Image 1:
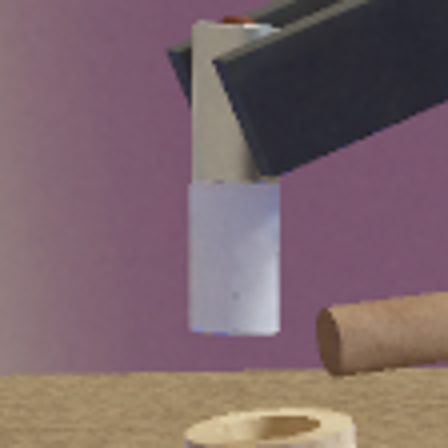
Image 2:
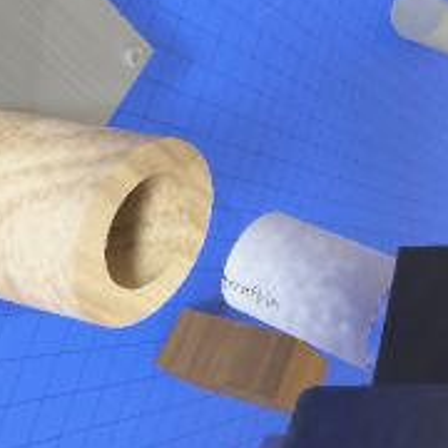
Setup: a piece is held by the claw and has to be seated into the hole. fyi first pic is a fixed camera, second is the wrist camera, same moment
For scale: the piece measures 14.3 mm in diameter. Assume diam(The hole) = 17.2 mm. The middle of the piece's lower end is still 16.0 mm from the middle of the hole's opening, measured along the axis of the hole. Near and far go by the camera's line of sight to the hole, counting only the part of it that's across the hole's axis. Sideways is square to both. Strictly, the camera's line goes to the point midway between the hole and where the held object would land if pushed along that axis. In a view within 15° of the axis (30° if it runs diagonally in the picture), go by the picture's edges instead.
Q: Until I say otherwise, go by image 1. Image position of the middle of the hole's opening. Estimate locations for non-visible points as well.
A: (269, 427)
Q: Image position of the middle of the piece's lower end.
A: (233, 332)
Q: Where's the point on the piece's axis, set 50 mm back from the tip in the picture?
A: (238, 25)
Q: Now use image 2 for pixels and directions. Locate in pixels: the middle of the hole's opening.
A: (151, 229)
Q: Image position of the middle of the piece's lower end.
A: (257, 258)
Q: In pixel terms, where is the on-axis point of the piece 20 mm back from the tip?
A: (366, 305)
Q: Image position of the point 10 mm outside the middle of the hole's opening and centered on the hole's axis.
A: (207, 241)
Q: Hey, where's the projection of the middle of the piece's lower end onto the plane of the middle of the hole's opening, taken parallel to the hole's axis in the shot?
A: (169, 239)
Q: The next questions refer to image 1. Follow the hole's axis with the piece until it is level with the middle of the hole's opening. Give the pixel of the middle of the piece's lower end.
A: (243, 426)
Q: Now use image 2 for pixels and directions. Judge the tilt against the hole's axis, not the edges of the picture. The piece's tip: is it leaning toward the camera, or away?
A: away
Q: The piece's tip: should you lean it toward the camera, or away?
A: toward
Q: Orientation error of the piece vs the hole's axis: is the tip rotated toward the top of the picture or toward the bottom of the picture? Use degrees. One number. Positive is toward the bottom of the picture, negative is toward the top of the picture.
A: -9
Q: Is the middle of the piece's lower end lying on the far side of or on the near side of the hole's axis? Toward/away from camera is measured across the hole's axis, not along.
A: far side
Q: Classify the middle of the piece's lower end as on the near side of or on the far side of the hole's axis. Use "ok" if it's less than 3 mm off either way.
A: far side
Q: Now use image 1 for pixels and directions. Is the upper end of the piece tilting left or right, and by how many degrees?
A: Right, 7 degrees
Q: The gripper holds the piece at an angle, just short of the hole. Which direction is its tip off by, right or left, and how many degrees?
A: Left, 7 degrees
